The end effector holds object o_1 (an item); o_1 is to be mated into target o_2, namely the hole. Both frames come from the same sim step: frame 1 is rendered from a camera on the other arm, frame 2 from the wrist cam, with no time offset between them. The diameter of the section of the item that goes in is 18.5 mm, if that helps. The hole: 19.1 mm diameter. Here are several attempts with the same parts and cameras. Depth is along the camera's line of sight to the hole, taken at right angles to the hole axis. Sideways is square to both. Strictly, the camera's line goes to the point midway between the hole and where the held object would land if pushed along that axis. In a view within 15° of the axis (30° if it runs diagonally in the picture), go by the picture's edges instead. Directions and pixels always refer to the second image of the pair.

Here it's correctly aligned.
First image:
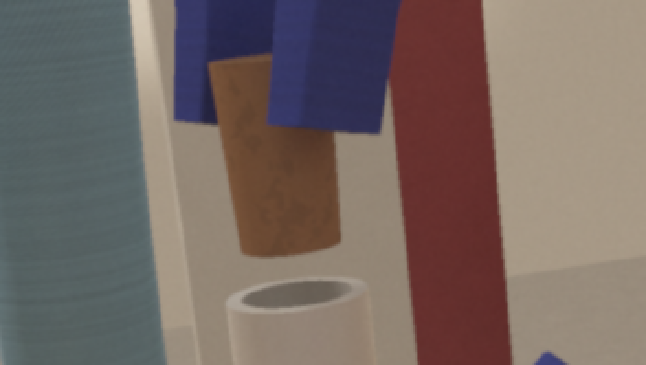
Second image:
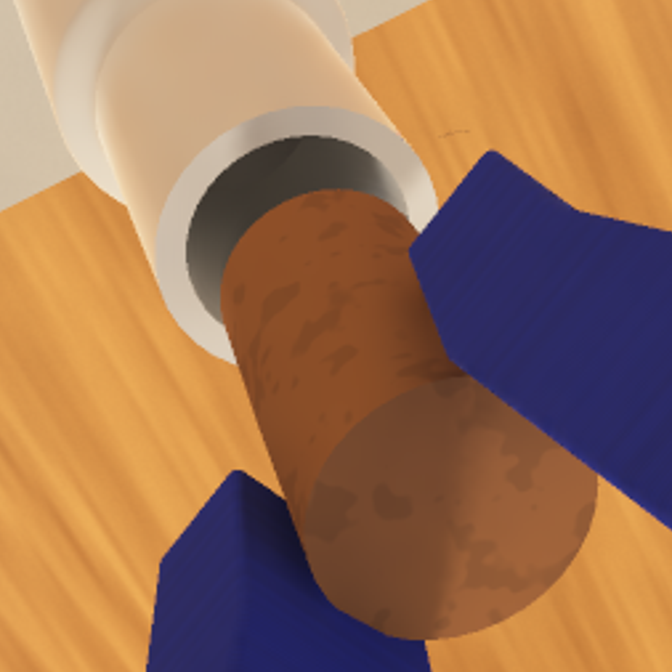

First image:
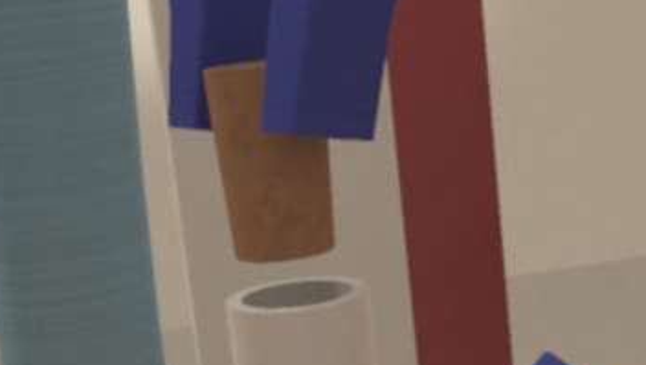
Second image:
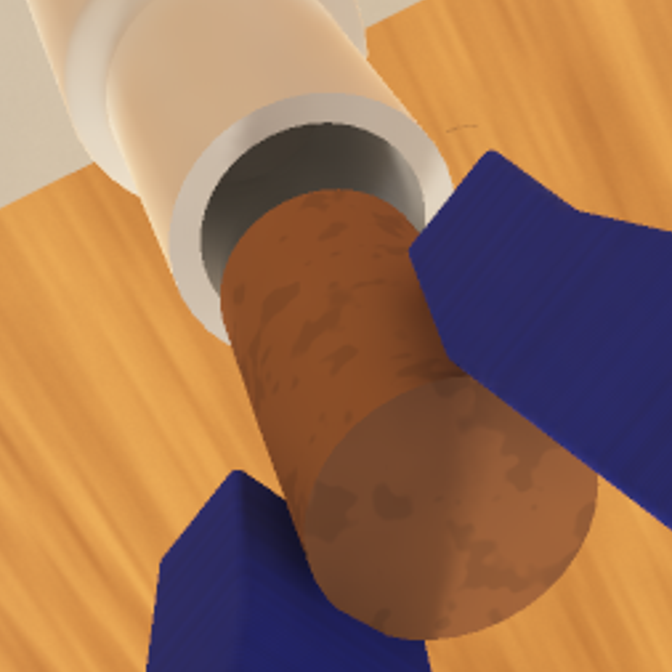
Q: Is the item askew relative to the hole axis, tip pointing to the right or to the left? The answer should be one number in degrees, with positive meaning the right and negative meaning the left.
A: 0
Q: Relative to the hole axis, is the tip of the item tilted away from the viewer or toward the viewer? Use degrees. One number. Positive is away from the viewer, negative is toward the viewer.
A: 0
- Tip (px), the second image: (325, 287)

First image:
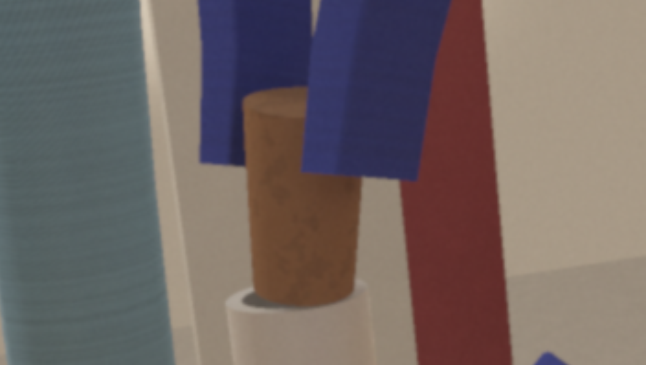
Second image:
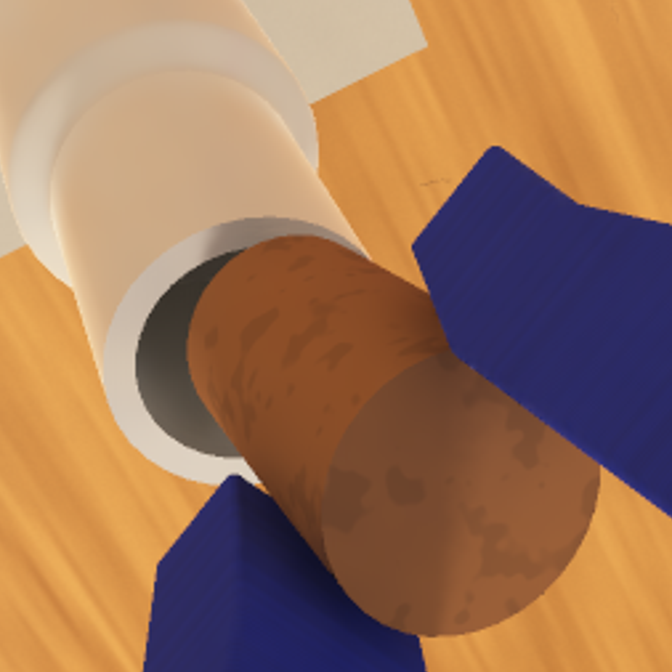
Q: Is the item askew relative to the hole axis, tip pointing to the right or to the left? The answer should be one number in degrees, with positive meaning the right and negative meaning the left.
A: -10
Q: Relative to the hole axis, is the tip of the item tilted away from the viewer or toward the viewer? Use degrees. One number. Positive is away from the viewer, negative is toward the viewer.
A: 6
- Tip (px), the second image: (289, 338)

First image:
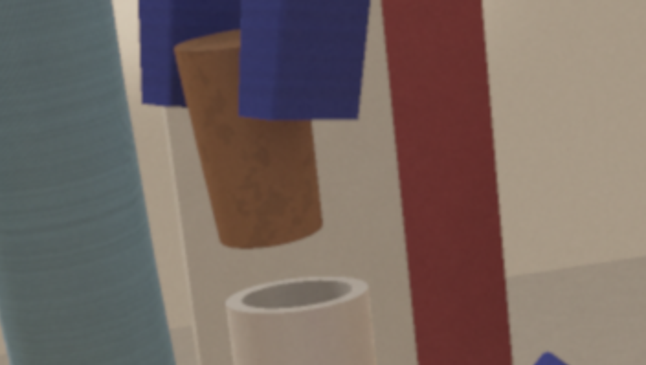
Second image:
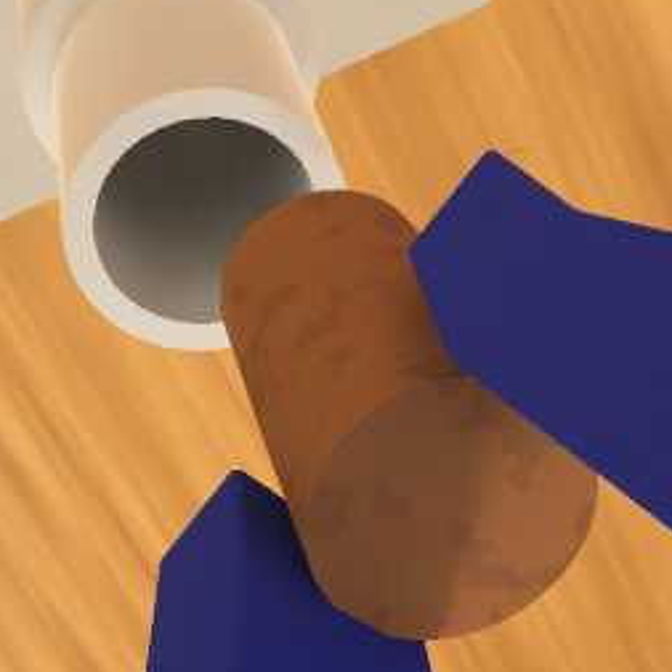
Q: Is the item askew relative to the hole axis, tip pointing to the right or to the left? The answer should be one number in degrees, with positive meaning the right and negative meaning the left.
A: -6
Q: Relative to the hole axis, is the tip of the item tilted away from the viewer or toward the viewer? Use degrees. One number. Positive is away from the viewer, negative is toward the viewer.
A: -2
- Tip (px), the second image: (325, 287)

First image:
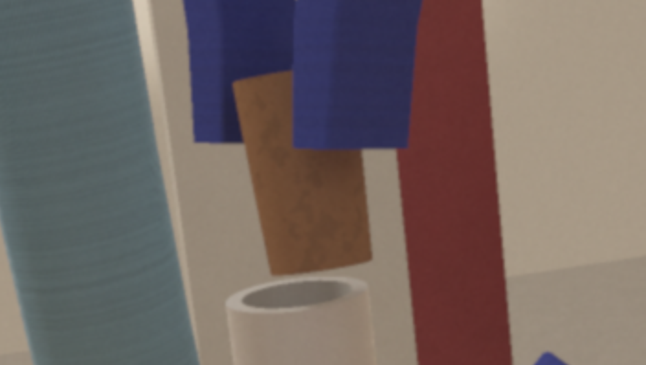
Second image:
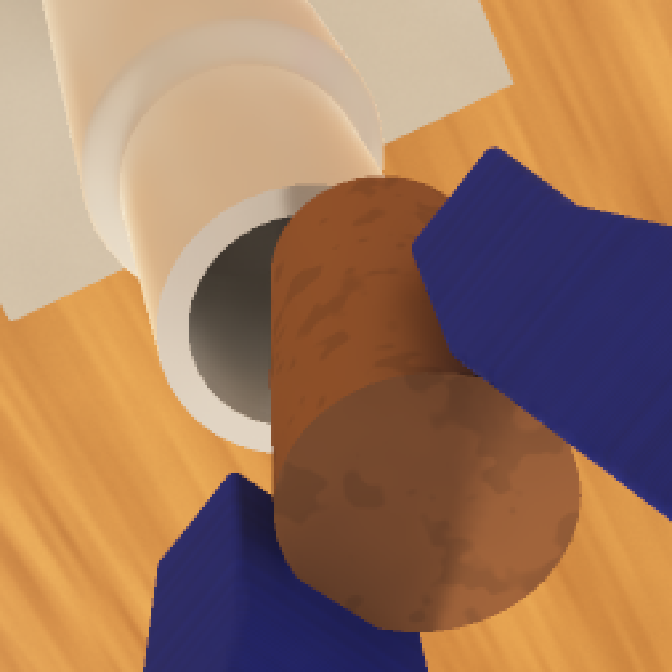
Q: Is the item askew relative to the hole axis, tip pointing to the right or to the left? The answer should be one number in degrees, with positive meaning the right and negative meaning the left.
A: 8
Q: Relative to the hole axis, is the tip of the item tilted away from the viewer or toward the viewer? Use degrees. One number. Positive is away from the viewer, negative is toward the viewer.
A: -1
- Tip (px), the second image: (377, 273)
